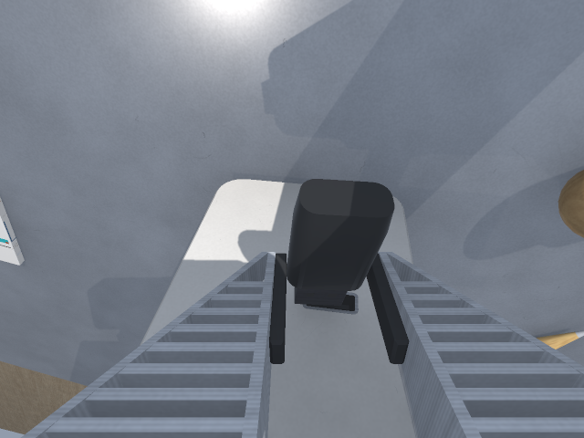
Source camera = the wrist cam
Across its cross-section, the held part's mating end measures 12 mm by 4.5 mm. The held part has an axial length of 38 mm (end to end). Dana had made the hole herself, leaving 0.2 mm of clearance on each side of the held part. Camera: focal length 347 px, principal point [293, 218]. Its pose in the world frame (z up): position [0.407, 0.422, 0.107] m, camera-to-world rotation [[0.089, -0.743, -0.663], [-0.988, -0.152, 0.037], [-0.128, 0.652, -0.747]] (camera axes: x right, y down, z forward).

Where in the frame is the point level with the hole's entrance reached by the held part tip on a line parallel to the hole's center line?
[317, 298]
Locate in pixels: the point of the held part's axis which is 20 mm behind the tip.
[330, 254]
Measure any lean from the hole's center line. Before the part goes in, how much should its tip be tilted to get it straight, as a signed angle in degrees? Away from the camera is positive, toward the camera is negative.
-10°
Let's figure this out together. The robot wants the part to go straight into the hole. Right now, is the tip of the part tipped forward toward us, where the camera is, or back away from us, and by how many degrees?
Back away from us, 10 degrees.
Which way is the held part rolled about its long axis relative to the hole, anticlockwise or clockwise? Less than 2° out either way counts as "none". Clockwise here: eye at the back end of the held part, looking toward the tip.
Anticlockwise
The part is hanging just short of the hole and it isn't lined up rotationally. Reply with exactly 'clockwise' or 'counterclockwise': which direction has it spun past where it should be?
counterclockwise
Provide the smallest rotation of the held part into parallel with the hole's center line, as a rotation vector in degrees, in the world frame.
[-1, 10, 5]
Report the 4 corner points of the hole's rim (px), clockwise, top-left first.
[307, 290], [354, 295], [355, 311], [305, 305]
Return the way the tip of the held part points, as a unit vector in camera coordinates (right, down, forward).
[-0.08, 0.62, 0.78]
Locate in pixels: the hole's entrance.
[330, 300]
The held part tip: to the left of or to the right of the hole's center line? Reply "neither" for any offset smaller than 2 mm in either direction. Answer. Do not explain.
Left
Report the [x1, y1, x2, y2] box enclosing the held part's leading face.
[294, 287, 341, 306]
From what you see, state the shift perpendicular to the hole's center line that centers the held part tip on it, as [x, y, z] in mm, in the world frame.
[0.3, -3.4, 0.1]
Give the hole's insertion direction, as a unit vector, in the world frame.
[-1.00, -0.07, 0.00]
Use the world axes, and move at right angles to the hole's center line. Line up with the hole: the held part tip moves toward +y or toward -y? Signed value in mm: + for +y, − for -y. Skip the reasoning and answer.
-3.4
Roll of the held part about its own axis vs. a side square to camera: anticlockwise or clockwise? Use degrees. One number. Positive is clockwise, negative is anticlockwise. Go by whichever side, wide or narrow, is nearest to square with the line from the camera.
-17
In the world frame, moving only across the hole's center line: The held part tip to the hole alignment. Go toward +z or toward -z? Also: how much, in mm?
0.1 mm +z
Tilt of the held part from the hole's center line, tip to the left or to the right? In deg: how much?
5° left
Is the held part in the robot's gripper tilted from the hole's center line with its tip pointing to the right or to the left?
Left
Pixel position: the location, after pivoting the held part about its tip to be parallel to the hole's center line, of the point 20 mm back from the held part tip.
[323, 241]
